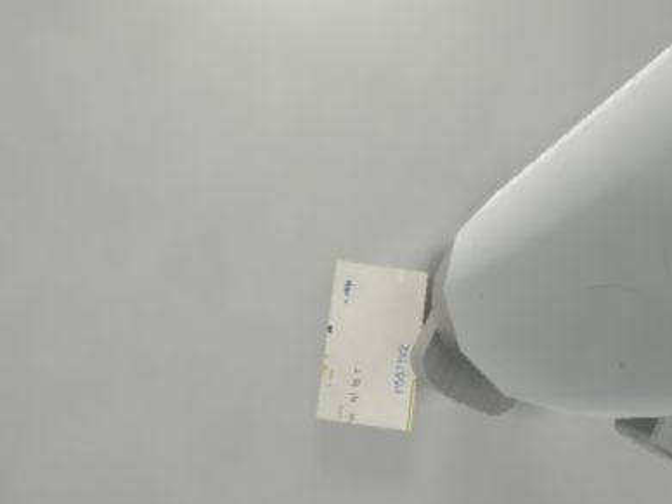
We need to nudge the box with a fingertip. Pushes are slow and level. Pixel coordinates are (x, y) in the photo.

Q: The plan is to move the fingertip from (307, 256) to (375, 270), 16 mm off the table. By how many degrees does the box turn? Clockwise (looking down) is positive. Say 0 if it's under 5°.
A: 22
